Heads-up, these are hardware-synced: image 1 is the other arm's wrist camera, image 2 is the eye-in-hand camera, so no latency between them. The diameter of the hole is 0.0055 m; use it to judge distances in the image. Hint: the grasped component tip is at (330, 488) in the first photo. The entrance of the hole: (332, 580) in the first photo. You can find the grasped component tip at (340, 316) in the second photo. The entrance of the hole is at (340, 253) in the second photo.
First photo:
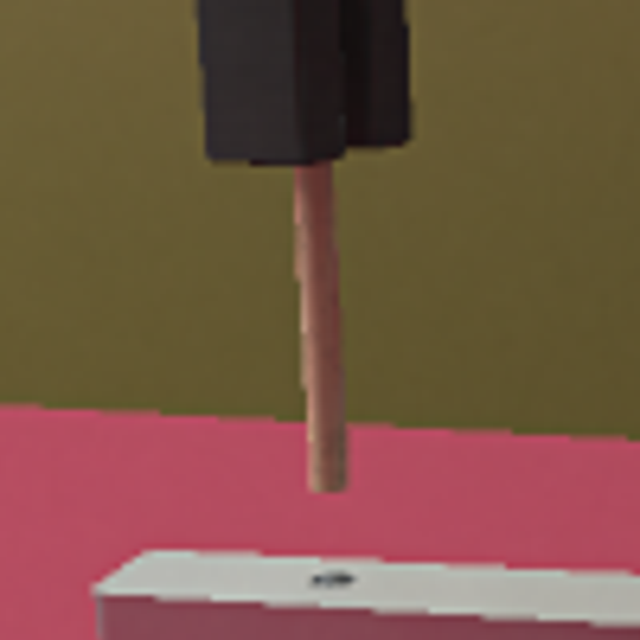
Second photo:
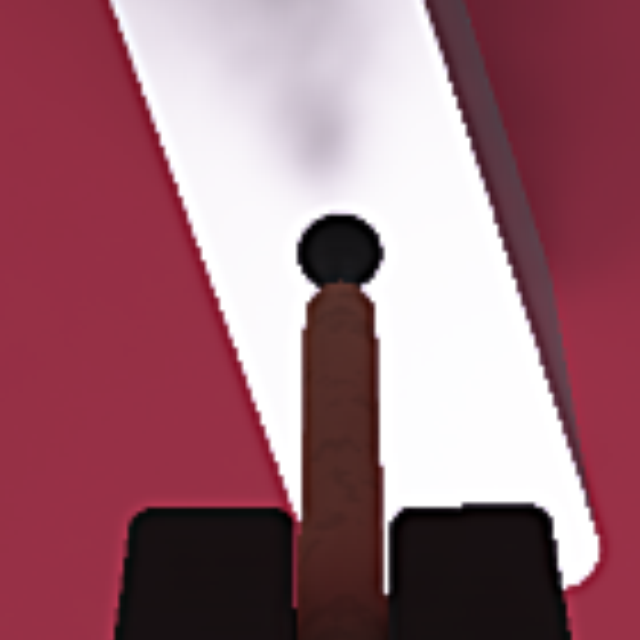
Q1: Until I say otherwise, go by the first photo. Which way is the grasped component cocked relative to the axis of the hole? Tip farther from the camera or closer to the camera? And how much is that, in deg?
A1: 0°

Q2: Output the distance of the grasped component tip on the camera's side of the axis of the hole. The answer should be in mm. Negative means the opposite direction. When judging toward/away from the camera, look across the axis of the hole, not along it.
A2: 0.3
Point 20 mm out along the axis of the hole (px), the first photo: (323, 410)
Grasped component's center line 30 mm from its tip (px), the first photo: (316, 222)
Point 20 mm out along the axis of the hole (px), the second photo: (340, 387)
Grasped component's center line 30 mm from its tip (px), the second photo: (342, 556)
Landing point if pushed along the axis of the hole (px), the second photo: (340, 246)
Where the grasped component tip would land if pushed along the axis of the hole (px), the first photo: (336, 580)
